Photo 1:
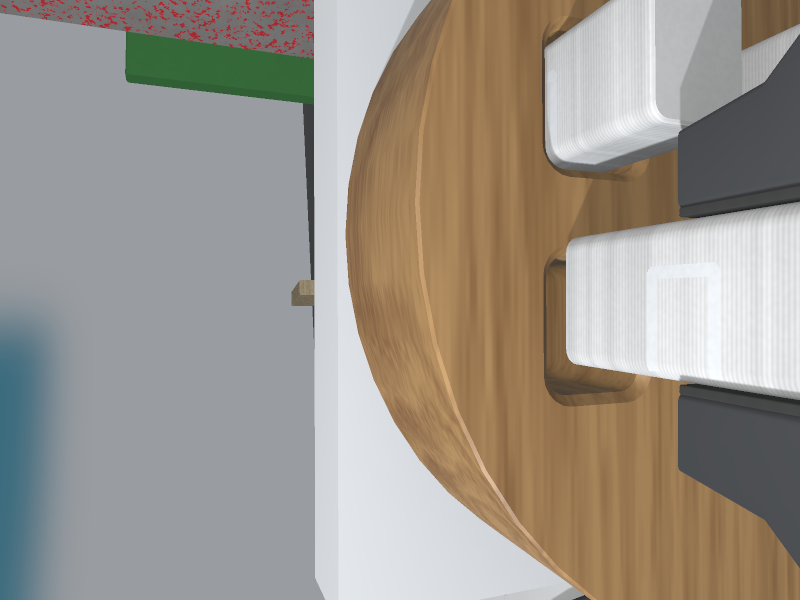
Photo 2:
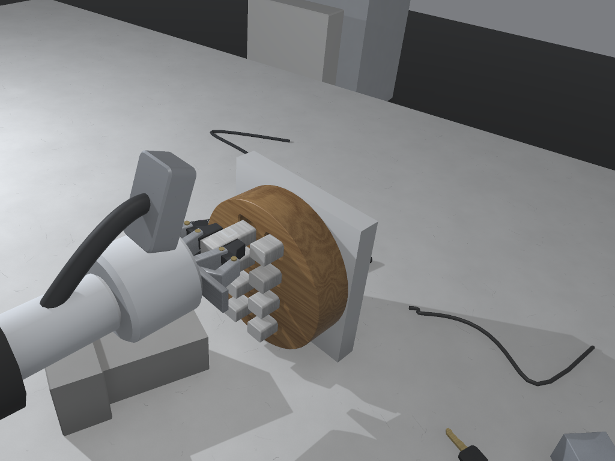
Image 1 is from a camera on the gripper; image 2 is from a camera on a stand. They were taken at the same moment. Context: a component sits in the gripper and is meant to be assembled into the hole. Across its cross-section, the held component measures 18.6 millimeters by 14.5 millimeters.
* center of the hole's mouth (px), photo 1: (599, 325)
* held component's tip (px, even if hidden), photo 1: (604, 300)
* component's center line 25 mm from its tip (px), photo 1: (761, 300)
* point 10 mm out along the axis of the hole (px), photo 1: (649, 327)
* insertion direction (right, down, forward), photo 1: [-0.35, 0.01, 0.94]
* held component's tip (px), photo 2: (249, 230)
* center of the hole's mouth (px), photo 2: (246, 227)
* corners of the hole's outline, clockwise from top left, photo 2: (239, 214), (255, 225), (254, 241), (238, 230)
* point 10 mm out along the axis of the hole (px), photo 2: (237, 232)
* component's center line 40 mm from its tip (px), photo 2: (211, 249)
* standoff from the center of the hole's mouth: 0.3 mm
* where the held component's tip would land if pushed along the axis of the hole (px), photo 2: (249, 230)
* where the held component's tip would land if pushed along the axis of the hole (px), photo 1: (603, 300)

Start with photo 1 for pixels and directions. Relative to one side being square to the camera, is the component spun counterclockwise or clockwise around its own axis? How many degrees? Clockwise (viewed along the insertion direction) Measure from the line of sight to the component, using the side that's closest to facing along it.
0.0°

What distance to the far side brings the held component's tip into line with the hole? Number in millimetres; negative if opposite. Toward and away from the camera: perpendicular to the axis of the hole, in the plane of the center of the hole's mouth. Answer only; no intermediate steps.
-0.7

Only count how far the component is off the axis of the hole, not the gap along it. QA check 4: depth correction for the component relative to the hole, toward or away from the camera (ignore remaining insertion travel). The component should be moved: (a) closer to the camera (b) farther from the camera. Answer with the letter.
a

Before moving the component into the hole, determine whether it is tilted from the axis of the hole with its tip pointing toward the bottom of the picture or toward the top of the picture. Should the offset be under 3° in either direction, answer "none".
none

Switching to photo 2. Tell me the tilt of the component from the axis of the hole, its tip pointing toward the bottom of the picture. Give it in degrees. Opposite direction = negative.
-0.1
